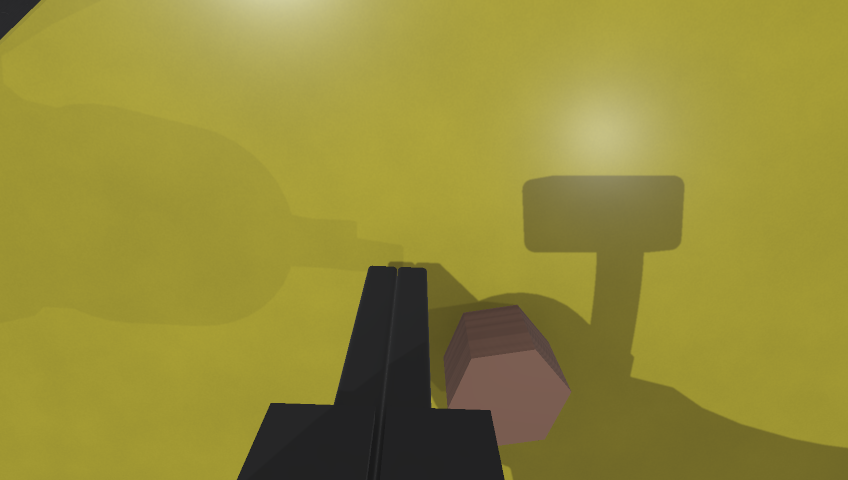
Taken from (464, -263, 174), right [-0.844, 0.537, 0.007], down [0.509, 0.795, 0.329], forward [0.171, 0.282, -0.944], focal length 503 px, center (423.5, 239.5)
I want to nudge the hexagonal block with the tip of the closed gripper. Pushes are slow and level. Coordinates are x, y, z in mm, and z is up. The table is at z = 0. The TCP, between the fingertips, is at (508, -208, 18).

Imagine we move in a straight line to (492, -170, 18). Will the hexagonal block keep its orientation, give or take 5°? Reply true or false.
false

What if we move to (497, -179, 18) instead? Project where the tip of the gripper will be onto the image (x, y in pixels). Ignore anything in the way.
(469, 331)
